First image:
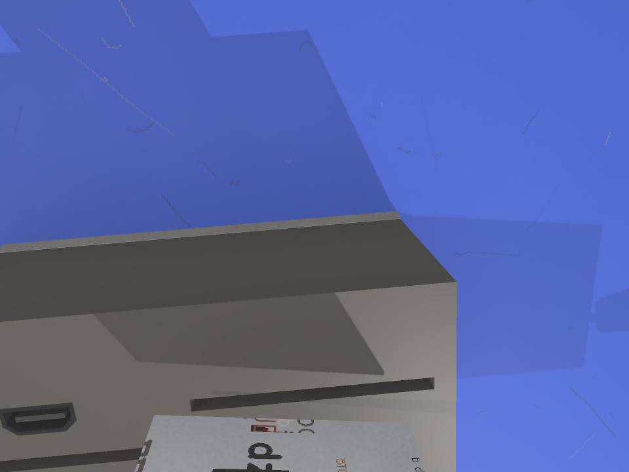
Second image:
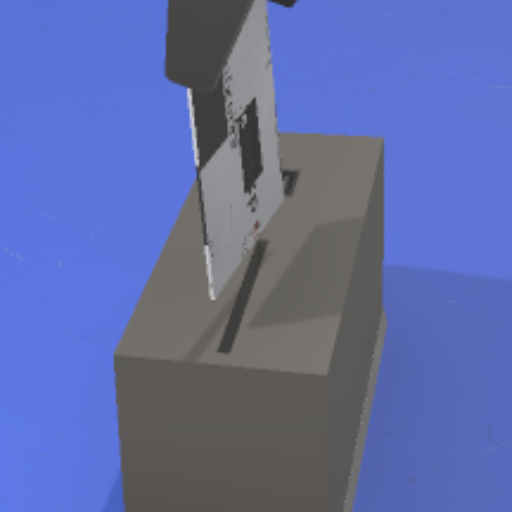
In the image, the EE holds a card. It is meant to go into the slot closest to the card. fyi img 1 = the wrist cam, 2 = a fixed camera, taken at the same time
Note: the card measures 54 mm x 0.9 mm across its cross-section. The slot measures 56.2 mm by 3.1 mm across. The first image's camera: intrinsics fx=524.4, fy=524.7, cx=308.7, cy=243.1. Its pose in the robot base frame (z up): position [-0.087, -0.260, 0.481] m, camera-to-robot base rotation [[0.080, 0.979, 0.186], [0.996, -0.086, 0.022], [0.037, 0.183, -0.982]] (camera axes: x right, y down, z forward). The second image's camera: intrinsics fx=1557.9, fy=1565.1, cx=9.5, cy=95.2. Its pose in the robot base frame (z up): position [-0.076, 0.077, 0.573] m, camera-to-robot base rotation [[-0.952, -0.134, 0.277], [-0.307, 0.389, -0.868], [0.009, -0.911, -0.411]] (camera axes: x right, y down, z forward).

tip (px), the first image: (284,420)
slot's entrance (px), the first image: (313,394)
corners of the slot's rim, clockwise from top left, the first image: (189,399), (434,377), (434,389), (191,411)
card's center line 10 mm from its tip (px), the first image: (284,453)
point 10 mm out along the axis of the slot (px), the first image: (315,420)
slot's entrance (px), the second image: (244,292)
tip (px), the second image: (249,247)
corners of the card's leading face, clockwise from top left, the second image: (279,201), (282,201), (216,298), (212,298)
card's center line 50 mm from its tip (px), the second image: (230,61)
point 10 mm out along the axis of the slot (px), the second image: (243,257)
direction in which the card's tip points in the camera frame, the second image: [0.15, 0.92, 0.37]
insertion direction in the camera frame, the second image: [0.09, 0.92, 0.38]
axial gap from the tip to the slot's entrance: 9.3 mm
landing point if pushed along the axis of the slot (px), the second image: (250,279)
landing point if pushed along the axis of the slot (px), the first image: (284,395)
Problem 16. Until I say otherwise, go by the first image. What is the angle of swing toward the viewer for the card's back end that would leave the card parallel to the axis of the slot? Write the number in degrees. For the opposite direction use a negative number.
3
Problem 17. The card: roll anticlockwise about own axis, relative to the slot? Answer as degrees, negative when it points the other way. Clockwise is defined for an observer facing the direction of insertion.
-9
